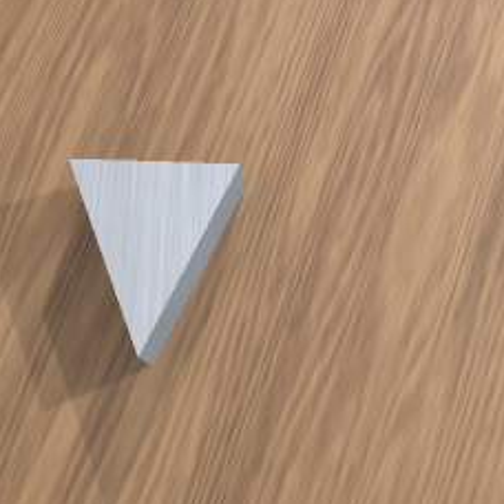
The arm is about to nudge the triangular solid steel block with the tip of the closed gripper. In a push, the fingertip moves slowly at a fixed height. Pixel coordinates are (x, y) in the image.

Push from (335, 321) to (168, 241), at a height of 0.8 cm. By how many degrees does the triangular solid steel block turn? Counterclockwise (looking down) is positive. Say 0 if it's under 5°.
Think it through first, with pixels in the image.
In the image, it goes mostly left.
The center of mass is at (155, 234).
The push's line passes through the center of mass.
Pushing left, through the center of mass, slides it with almost no turn.
Answer: 0
